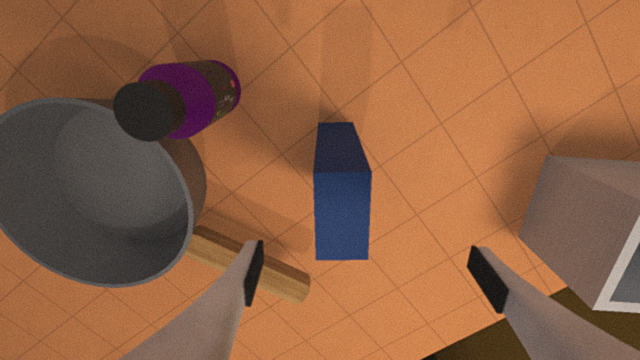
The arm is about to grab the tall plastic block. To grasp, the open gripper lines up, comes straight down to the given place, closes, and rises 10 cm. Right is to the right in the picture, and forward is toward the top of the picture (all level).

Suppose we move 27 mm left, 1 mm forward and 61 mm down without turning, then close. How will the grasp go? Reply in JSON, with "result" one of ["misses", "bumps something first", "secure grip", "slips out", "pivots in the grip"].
{"result": "secure grip"}

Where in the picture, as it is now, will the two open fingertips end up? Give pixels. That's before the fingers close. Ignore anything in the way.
(236, 188) and (380, 192)

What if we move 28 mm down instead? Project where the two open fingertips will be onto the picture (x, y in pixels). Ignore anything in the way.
(273, 218) and (445, 222)

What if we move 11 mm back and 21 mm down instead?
(272, 243) and (446, 248)

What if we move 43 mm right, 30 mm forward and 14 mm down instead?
(366, 172) and (569, 177)

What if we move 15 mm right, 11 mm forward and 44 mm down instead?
(304, 186) and (466, 190)

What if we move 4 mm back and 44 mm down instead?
(278, 210) and (434, 214)

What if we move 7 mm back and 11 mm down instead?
(269, 249) and (455, 254)

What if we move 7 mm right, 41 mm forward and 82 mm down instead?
(294, 115) and (435, 119)

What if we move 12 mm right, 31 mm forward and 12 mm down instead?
(291, 171) and (497, 176)
